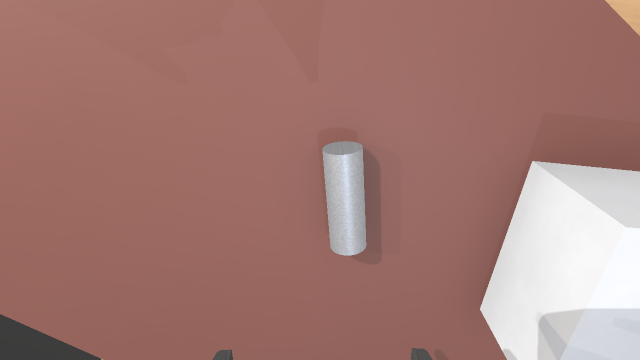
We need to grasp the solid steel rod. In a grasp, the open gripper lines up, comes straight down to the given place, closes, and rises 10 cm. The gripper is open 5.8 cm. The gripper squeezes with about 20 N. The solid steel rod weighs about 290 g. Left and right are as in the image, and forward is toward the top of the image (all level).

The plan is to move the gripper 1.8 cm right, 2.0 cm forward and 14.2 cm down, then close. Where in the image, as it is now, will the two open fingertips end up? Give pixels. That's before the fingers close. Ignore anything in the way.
(302, 149) and (392, 149)

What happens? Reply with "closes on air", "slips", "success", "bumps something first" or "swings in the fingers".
success
